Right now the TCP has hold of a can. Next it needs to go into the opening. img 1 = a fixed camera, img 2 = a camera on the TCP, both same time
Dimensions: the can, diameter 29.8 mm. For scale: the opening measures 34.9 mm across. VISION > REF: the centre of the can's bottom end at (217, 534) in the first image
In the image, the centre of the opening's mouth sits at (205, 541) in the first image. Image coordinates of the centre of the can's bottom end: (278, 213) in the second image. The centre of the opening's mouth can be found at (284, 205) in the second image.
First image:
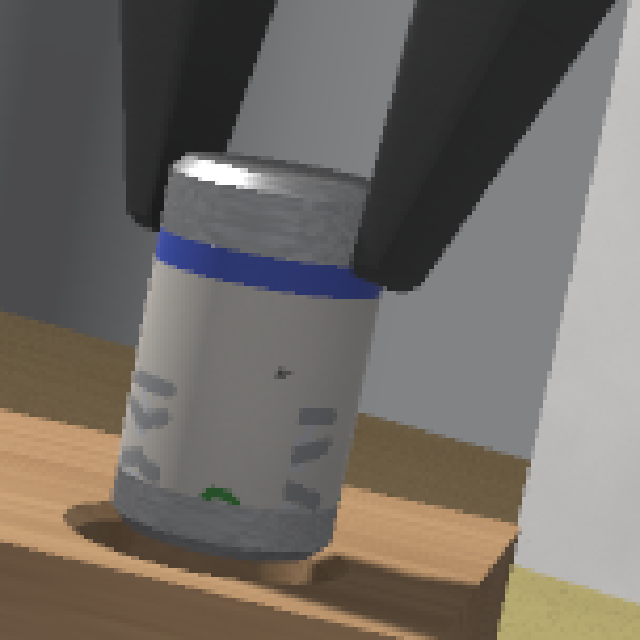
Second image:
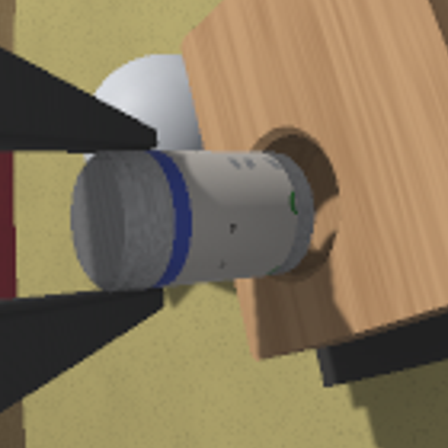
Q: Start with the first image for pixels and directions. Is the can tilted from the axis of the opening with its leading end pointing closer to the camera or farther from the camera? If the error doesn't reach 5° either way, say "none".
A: none
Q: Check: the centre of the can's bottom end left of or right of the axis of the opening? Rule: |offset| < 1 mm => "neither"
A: right
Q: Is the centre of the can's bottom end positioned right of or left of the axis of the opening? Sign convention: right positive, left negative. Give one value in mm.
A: 1.5
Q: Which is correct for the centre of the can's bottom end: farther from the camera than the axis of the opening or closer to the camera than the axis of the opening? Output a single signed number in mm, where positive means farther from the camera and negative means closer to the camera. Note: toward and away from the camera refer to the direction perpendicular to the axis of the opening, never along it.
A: -1.4
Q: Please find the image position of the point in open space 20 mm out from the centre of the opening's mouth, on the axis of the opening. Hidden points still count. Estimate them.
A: (232, 398)
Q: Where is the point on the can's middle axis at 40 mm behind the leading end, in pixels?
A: (273, 243)
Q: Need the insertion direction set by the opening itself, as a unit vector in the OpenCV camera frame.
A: [-0.14, 0.97, 0.22]
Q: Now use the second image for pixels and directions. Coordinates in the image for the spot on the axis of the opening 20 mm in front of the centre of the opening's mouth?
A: (219, 207)
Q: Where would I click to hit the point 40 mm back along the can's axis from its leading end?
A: (137, 219)
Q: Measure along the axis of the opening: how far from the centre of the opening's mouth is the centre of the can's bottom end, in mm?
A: 1.5 mm
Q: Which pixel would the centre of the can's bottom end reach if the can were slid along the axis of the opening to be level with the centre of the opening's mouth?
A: (283, 212)
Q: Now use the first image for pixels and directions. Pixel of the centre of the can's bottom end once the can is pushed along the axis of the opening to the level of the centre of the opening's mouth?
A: (215, 545)
